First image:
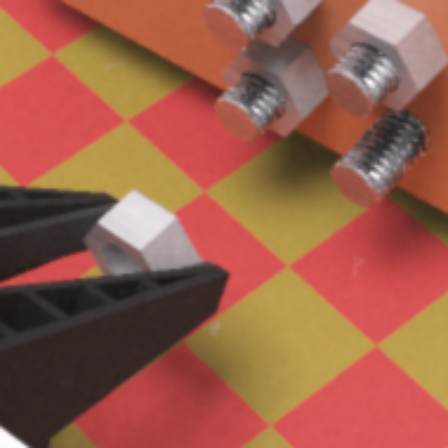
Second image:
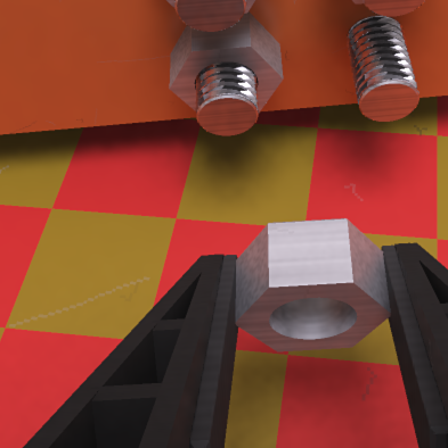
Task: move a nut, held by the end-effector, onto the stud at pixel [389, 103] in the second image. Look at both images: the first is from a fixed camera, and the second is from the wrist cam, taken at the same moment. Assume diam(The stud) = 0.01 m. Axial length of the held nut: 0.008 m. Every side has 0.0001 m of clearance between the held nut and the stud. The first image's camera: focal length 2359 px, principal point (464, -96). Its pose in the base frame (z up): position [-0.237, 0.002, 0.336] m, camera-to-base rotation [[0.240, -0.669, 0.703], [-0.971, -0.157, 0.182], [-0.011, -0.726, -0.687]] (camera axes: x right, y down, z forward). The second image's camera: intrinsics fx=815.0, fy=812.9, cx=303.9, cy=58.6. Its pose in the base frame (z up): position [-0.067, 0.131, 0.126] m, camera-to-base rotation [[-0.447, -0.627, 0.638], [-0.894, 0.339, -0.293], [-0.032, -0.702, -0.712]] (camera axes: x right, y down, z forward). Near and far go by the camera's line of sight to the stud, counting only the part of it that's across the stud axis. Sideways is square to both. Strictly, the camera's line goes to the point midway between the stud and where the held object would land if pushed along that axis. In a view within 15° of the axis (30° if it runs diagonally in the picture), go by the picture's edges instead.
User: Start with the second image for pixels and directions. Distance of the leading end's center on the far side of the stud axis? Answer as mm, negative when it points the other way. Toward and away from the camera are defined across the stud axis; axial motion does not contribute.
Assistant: -9
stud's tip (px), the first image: (353, 186)
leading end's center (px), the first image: (161, 234)
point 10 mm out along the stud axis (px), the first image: (316, 225)
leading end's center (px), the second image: (309, 255)
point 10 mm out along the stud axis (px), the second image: (400, 153)
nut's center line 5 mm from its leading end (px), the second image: (311, 291)
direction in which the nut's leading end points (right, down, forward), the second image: [-0.05, -0.71, 0.70]
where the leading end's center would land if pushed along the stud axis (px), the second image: (290, 78)
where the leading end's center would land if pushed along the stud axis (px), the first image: (279, 117)
